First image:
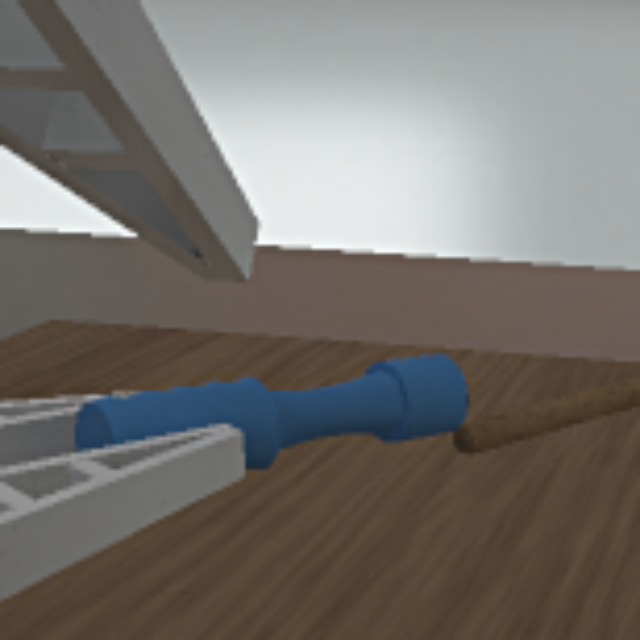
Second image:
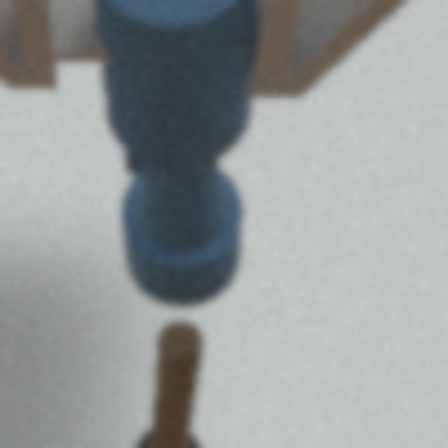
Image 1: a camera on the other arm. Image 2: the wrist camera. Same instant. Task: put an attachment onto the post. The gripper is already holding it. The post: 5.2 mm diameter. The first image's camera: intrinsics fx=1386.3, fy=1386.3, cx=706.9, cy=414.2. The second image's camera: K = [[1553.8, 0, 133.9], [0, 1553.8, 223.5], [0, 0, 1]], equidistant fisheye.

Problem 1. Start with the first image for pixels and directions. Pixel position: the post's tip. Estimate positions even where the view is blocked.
[459, 441]

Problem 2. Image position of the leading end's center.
[445, 393]

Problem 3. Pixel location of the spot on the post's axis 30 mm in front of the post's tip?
[301, 485]

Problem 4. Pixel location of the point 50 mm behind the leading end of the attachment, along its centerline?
[141, 441]

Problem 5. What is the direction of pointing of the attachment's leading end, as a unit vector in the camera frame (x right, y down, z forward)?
[0.68, -0.14, 0.72]

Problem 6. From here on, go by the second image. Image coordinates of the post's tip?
[180, 339]

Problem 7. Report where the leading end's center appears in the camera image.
[183, 255]

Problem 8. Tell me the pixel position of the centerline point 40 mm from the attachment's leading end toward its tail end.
[177, 66]

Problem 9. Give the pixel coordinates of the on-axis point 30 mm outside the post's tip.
[191, 237]

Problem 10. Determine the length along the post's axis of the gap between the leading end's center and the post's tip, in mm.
3 mm

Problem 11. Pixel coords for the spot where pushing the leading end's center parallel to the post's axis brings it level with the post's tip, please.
[182, 264]

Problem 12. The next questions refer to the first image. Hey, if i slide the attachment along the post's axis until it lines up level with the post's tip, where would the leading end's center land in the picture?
[458, 389]

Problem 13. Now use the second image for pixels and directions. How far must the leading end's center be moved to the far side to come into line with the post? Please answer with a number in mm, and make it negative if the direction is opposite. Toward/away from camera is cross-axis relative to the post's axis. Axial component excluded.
-9

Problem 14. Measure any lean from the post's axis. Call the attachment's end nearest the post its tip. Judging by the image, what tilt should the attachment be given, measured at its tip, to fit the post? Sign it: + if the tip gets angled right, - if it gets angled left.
-3°

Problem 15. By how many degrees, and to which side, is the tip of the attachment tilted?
3° to the right

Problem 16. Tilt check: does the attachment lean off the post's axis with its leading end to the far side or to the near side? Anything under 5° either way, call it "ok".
ok

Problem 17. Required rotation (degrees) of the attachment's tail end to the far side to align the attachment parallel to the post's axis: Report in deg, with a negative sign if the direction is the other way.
-3

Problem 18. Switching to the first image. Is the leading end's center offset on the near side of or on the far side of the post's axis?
near side

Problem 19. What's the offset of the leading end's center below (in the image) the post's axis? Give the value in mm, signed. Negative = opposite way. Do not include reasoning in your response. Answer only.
-8
